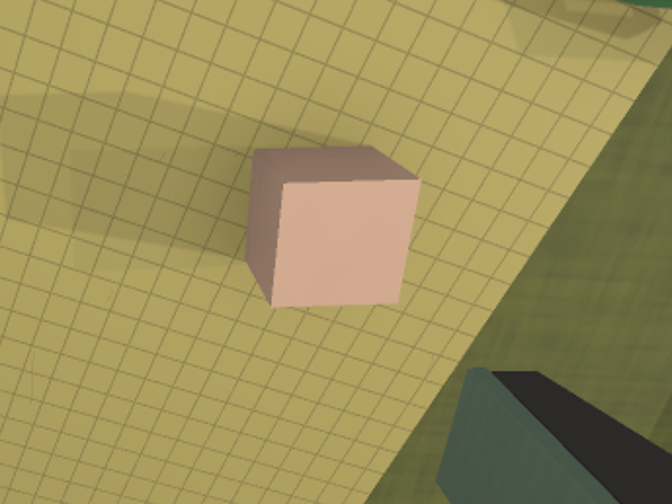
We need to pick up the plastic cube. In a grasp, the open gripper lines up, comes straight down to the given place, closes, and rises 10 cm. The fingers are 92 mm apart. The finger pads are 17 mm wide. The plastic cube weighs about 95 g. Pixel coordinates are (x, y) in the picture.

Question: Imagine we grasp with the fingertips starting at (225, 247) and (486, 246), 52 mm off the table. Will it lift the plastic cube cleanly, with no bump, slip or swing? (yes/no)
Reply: no
